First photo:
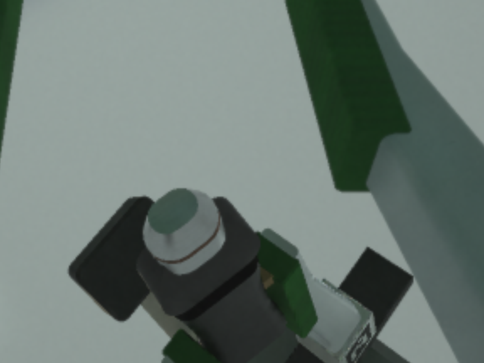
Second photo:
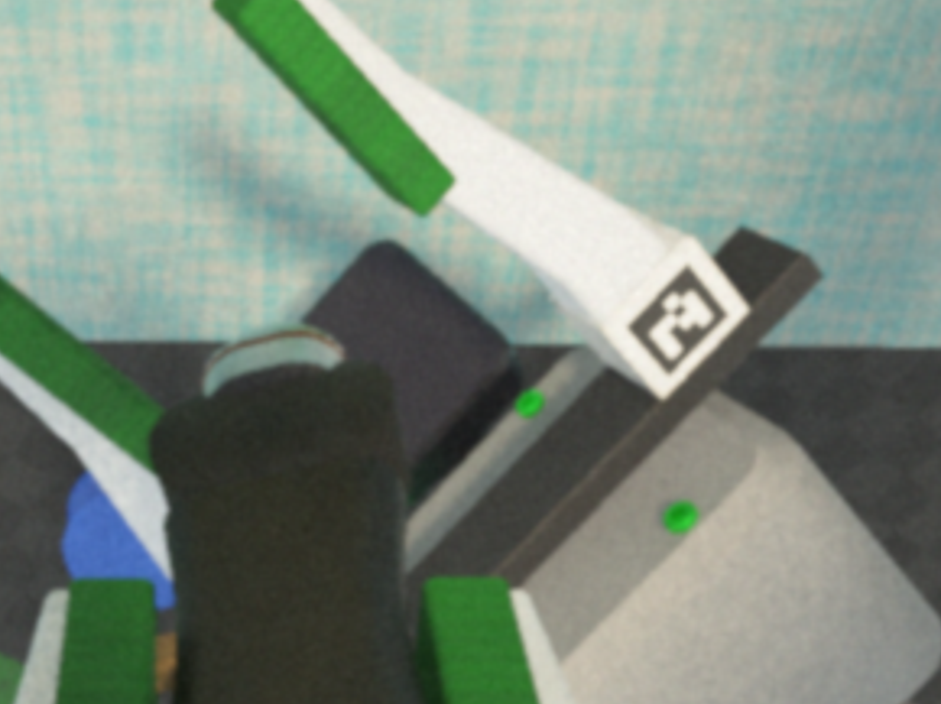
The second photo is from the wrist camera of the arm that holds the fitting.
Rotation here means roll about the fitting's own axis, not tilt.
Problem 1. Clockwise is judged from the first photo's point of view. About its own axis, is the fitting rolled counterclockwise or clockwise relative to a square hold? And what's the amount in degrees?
15 degrees clockwise
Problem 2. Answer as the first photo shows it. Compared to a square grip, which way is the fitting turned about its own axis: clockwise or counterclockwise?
Clockwise
